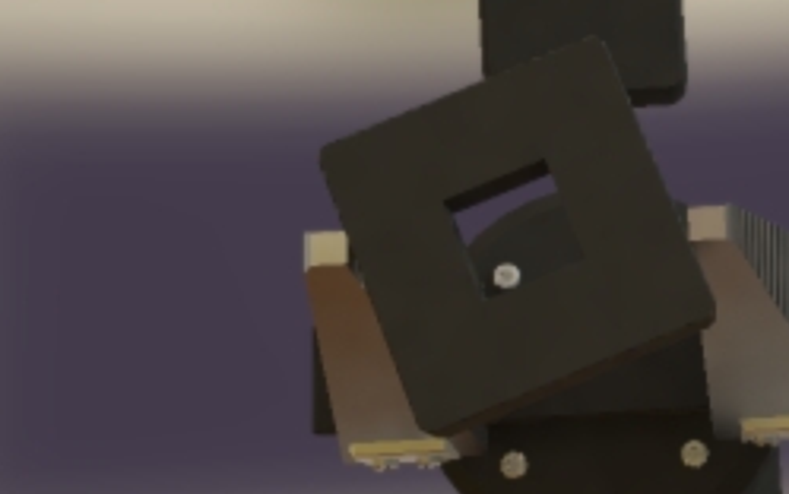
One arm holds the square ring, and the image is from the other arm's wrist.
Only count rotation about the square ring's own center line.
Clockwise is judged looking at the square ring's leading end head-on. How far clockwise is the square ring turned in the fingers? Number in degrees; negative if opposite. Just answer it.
-19
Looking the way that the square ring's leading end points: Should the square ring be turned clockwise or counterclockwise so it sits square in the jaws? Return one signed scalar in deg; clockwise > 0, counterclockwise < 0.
-19
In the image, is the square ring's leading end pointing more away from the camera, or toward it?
Toward
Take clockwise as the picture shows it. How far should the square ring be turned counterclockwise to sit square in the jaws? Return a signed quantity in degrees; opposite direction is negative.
-19
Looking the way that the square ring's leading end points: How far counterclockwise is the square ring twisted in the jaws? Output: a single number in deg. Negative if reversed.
-19
